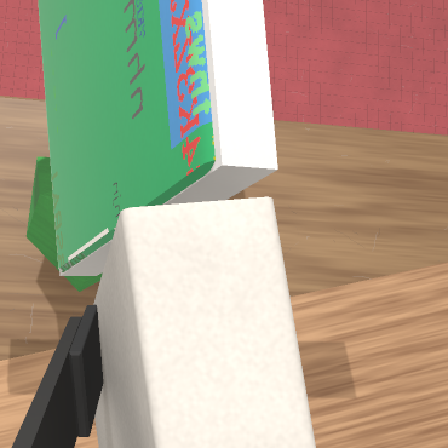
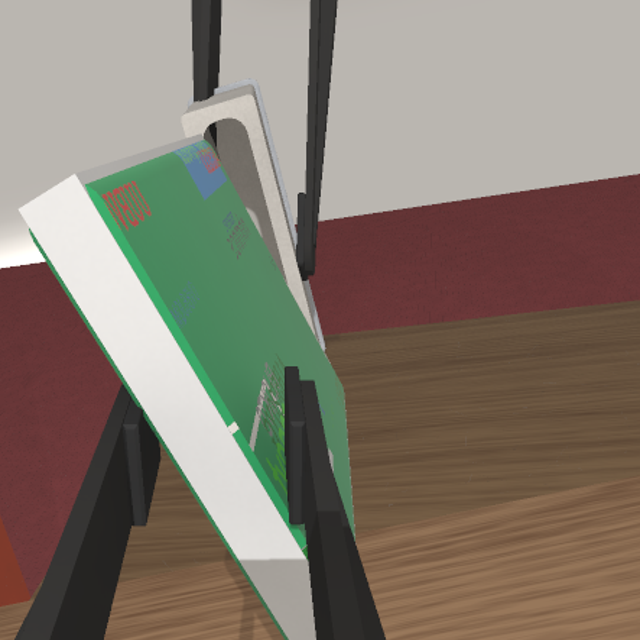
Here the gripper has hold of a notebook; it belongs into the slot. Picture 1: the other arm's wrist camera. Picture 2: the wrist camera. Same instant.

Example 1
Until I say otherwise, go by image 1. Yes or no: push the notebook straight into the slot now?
No. Swing the notebook's back end 4 deg left and 4 deg away from the camera, pivoting on its leading end. Roll it 14 deg clockwise, as seen from its back end. Then slide it straight in.
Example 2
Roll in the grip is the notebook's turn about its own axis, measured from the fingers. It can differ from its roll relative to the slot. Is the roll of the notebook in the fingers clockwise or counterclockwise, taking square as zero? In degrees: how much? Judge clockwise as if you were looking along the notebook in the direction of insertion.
counterclockwise, 28 deg
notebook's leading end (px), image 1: [140, 237]
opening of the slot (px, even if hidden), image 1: [149, 290]
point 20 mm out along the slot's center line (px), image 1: [133, 185]
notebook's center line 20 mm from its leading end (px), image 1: [131, 129]
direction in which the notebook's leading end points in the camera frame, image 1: [0.08, 1.00, -0.04]
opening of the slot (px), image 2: [261, 269]
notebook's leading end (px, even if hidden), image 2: [262, 280]
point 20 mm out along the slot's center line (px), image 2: [262, 289]
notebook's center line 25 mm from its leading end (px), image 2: [256, 302]
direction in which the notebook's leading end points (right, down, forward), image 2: [0.09, -0.37, 0.92]
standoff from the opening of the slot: 10.2 mm
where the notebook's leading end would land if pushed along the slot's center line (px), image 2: [262, 270]
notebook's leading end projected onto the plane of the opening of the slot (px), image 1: [148, 291]
